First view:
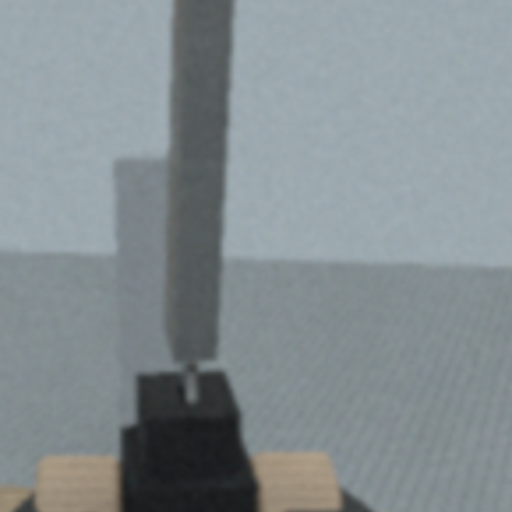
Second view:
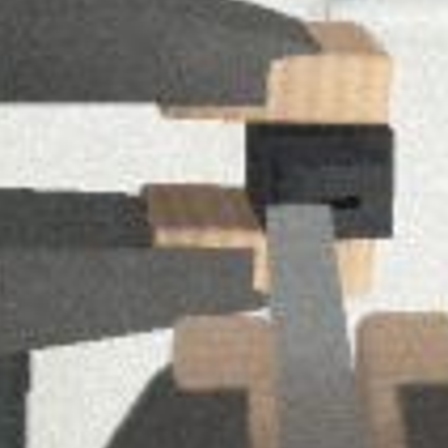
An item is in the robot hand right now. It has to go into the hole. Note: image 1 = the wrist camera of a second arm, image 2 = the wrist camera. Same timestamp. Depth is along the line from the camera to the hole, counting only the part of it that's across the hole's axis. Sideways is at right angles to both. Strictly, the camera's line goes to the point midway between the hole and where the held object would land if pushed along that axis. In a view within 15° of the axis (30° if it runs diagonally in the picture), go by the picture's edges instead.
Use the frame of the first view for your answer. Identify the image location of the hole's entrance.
[187, 393]

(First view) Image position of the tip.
[188, 391]

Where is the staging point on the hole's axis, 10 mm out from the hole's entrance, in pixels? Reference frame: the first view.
[187, 289]

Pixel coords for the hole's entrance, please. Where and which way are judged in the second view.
[340, 203]

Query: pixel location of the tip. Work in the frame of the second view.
[296, 207]

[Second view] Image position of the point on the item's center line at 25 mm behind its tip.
[304, 295]

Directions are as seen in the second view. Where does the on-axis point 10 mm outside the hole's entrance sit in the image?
[358, 233]

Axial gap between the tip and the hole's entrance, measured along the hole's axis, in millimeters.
2.3 mm

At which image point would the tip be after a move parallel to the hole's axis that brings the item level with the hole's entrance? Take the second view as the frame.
[292, 201]

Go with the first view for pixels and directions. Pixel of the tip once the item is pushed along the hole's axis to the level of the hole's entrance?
[188, 415]

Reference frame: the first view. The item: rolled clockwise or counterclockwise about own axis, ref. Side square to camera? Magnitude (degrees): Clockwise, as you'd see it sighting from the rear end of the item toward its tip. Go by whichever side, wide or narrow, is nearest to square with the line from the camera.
Hard to tell from this view: somewhere between 11° clockwise and 25° counterclockwise. A closer look or another angle would help.

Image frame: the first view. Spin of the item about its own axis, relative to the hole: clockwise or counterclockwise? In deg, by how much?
Can't tell exactly from this view: somewhere between 6° clockwise and 22° counterclockwise. I'd look again from closer, or from another side.

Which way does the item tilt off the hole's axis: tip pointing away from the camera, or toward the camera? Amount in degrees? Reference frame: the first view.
7° away

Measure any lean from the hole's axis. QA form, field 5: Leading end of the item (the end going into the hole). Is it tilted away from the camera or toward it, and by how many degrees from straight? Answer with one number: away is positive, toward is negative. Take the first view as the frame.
7°

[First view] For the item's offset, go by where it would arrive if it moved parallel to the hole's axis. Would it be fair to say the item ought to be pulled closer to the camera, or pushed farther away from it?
pushed

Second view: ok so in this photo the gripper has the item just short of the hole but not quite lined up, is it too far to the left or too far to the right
too far to the left

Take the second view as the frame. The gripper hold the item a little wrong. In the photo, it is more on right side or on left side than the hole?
Left side
